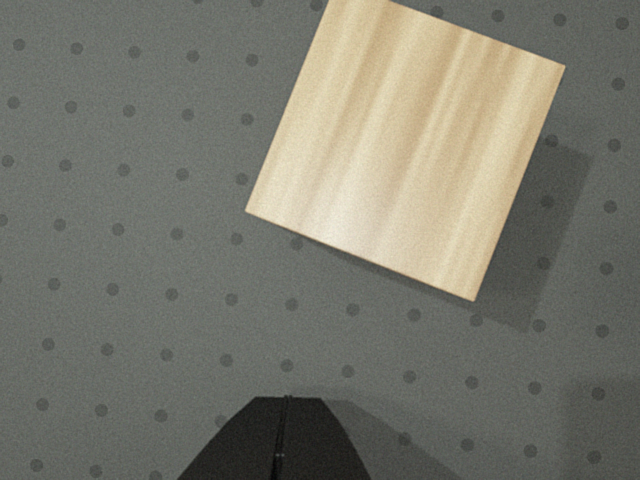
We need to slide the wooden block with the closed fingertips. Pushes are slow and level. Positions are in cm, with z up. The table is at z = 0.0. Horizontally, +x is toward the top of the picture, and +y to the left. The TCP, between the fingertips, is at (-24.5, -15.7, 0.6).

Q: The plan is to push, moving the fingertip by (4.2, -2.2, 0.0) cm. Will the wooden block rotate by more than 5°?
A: Yes

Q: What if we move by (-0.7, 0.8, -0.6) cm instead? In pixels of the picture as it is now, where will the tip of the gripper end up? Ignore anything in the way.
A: (258, 434)
